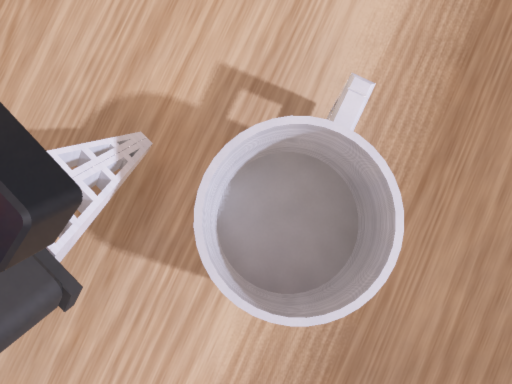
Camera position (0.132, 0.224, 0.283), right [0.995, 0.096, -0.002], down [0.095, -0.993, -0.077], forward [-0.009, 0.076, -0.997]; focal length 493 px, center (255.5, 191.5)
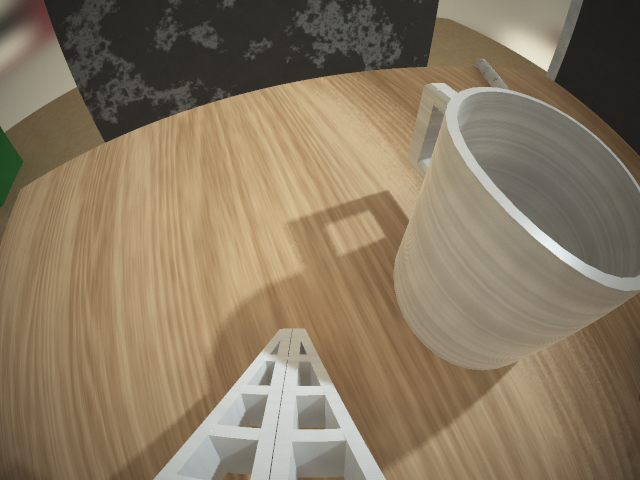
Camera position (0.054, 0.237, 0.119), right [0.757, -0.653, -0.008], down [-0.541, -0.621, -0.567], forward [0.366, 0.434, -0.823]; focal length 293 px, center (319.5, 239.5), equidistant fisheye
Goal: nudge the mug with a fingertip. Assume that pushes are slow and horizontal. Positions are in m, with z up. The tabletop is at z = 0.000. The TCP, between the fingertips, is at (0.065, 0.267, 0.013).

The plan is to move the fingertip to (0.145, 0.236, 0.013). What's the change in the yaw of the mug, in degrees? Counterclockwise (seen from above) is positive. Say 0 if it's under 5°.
0

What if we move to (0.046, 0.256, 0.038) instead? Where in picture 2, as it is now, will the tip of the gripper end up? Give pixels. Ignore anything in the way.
(254, 382)

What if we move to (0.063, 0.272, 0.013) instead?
(279, 328)
